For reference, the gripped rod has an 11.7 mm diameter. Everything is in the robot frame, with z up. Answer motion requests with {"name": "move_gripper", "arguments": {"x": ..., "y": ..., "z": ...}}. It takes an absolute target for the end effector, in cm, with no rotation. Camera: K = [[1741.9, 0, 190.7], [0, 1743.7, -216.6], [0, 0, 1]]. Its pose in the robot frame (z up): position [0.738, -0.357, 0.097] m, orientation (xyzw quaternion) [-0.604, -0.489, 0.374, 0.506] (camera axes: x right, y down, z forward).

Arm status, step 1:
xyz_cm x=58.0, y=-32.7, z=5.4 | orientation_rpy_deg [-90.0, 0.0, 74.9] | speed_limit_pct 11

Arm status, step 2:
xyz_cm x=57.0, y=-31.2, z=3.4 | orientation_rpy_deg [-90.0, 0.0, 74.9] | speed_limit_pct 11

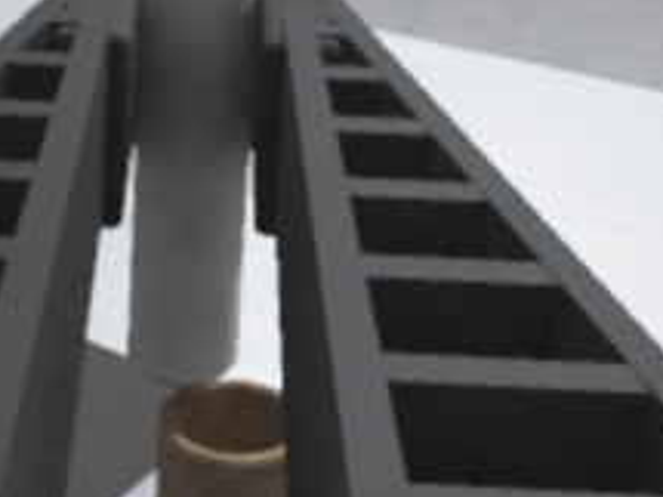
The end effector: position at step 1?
x=58.0, y=-32.7, z=5.4
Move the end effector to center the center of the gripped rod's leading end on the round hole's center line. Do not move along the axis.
{"name": "move_gripper", "arguments": {"x": 57.6, "y": -30.8, "z": 3.4}}
